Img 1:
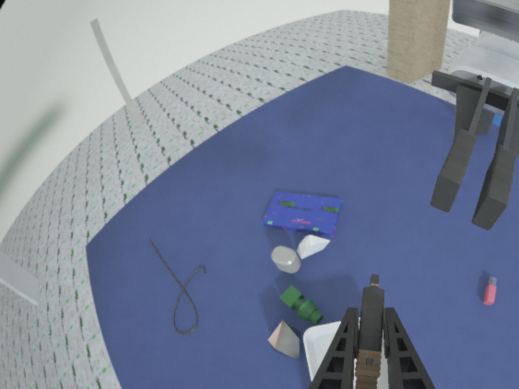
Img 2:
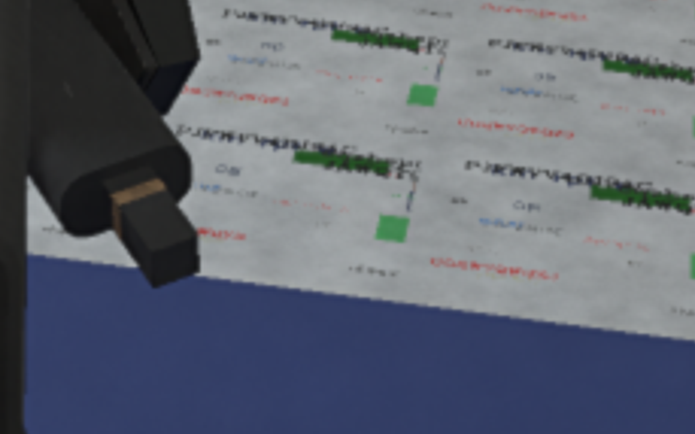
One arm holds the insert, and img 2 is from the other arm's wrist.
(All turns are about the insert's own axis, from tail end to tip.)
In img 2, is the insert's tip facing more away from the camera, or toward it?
Toward
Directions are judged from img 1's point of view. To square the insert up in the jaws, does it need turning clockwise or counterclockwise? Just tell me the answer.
Counterclockwise
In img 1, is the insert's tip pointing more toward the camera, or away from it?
Away
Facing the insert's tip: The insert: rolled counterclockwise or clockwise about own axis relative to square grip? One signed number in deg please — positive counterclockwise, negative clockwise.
11
